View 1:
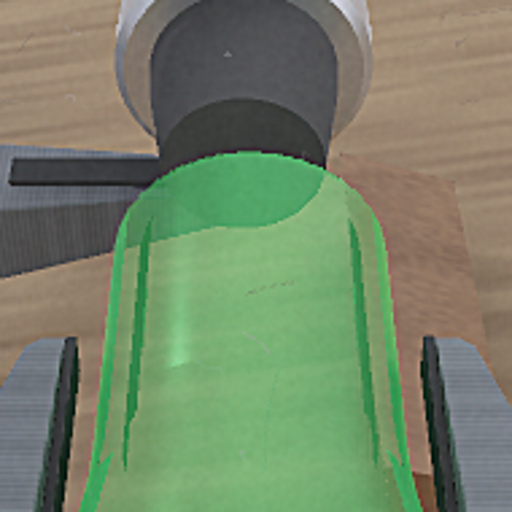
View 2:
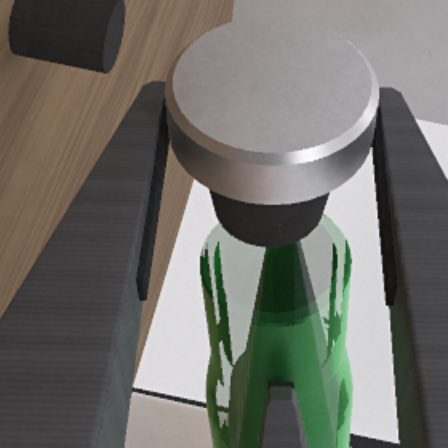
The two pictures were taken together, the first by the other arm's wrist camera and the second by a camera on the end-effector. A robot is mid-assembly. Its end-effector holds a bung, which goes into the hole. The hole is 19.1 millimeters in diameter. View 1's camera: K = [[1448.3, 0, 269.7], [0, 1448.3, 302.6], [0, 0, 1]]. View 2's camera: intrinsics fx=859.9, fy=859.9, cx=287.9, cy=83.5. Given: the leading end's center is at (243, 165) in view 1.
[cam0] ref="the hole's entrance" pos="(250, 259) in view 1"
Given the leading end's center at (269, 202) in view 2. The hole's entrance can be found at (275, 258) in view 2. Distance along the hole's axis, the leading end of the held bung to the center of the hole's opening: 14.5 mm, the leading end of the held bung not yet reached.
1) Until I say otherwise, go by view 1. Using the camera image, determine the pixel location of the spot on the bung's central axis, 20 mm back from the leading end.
(244, 45)
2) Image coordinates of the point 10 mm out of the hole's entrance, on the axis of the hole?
(250, 189)
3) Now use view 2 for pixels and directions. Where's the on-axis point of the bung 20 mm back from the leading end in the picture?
(272, 101)
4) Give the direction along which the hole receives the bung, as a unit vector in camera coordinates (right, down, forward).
[0.01, 0.73, 0.69]
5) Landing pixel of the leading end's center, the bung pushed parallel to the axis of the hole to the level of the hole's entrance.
(271, 261)
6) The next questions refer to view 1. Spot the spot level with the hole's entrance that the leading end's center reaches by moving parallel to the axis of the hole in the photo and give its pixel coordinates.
(242, 265)
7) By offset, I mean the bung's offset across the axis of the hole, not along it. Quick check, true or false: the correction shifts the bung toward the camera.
True
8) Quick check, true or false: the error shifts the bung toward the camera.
False
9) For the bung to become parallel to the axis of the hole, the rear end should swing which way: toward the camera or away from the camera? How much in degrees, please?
away, 2.3 deg
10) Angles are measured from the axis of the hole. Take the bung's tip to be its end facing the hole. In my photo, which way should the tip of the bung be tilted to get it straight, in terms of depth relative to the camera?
Toward the camera
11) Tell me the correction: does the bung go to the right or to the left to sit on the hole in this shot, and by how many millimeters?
To the right, 0.7 millimeters
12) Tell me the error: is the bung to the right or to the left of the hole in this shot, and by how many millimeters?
To the left, 0.7 millimeters
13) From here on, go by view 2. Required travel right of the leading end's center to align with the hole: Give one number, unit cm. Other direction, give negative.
0.07
